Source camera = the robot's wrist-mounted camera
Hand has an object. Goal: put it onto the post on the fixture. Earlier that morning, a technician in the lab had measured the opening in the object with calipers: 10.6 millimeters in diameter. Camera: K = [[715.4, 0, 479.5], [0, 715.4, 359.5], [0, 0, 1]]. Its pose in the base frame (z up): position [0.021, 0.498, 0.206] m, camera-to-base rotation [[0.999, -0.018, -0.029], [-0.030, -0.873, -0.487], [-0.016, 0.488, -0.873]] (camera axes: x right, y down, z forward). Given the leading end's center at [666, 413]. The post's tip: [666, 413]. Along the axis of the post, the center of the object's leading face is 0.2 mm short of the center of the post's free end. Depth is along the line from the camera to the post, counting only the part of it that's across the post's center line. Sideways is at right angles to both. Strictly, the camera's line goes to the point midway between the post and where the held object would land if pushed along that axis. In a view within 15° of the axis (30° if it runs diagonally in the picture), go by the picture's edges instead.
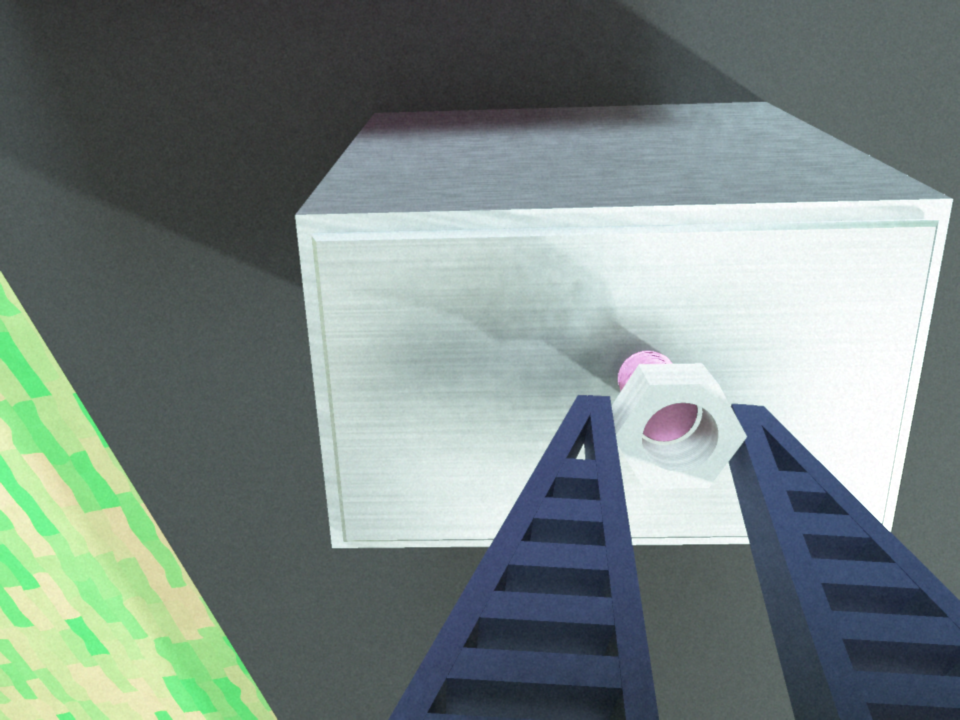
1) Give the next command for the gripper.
It's lined up and straight, so guide it straight on.
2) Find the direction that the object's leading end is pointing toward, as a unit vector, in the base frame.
[0.00, -0.17, -0.99]
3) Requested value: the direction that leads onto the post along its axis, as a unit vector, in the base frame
[0.00, -0.17, -0.99]
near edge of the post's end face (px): [652, 388]
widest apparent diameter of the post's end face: 64 px
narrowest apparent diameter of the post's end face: 57 px
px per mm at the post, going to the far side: 6.0
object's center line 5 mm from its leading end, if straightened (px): [674, 427]
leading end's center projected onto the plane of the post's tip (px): [666, 412]
